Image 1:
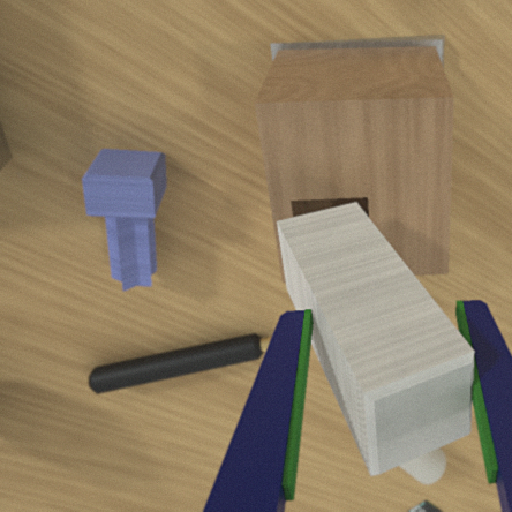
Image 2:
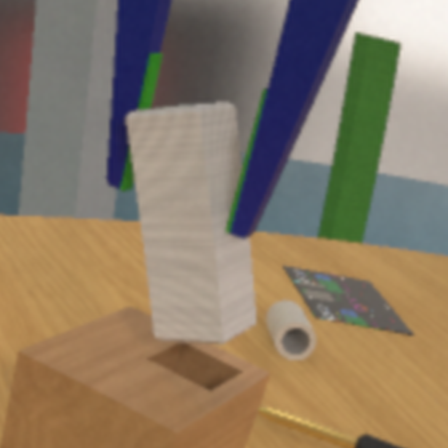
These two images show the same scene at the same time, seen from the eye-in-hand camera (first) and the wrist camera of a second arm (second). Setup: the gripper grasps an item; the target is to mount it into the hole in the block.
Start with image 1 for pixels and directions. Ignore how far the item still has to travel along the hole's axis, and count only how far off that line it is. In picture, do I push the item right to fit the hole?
Yes
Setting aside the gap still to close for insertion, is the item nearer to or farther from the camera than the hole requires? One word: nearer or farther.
nearer
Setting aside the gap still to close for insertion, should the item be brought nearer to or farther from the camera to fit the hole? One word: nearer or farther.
farther
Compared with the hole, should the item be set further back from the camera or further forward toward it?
Further back
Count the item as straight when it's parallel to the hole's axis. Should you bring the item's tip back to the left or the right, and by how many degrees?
The right, 21°
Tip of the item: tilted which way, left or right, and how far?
21° to the left
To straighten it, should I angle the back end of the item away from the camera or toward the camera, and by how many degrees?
Away from the camera, 6 degrees
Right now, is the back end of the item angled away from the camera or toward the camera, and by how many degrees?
Toward the camera, 6 degrees
